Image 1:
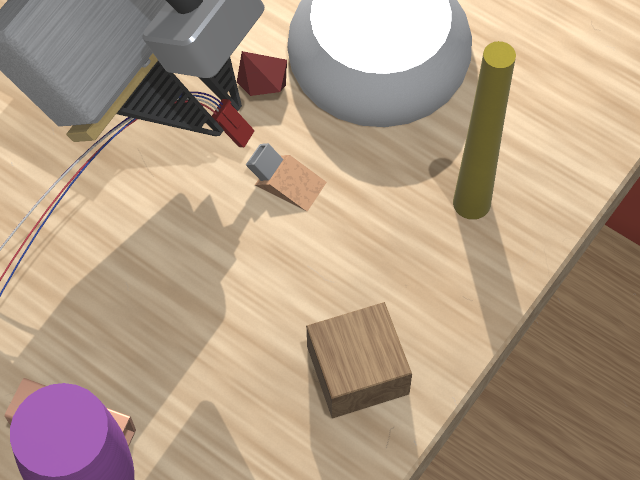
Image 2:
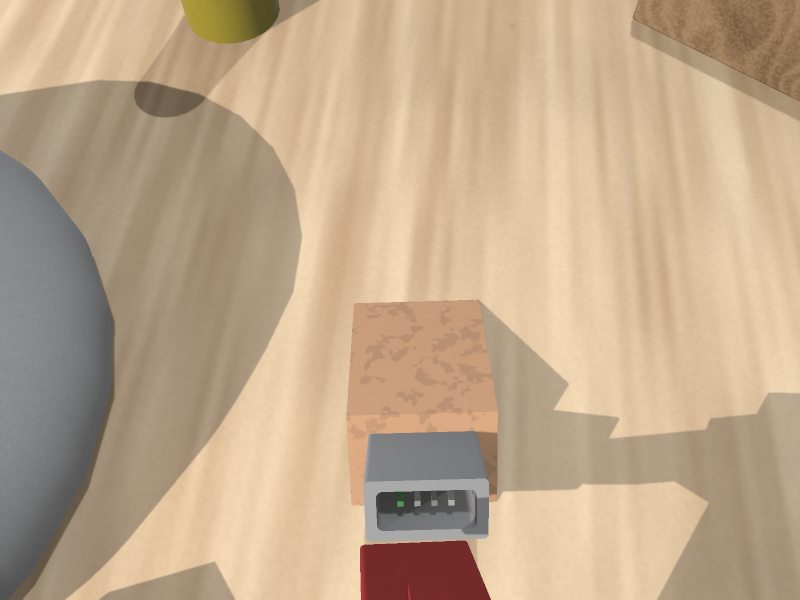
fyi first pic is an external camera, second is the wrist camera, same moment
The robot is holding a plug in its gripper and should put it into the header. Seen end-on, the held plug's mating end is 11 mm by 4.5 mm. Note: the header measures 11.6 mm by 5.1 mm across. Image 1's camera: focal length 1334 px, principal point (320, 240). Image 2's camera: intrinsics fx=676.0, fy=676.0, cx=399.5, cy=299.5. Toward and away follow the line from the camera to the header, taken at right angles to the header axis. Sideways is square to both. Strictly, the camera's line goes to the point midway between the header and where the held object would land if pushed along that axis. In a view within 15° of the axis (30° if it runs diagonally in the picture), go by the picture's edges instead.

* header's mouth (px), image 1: (257, 154)
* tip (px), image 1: (246, 139)
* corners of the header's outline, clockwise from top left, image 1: (260, 145), (266, 145), (254, 162), (248, 163)
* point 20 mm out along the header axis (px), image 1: (231, 127)
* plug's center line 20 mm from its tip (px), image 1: (224, 114)
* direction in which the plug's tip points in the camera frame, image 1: [0.52, 0.56, 0.64]
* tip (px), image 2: (414, 562)
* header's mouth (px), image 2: (426, 510)
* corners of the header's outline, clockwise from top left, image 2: (375, 492), (476, 489), (476, 528), (377, 531)
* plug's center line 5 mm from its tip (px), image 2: (419, 587)
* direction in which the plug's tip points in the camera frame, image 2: [-0.08, -0.08, 0.99]
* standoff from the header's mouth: 9.5 mm
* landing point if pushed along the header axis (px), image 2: (412, 510)
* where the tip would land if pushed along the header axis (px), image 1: (258, 151)

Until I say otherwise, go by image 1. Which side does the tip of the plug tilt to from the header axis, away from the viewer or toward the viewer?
away

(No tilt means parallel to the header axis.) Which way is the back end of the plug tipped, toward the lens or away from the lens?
Toward the lens

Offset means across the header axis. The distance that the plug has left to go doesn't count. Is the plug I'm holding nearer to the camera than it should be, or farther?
It's farther than it should be.

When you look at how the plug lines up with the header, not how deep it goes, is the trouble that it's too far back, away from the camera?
Yes

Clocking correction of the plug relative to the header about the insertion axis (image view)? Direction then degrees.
CCW 1.7 deg

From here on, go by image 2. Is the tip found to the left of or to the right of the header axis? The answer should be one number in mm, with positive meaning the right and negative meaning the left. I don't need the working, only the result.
-1.6

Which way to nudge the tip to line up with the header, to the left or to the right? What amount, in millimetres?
right, 1.6 mm
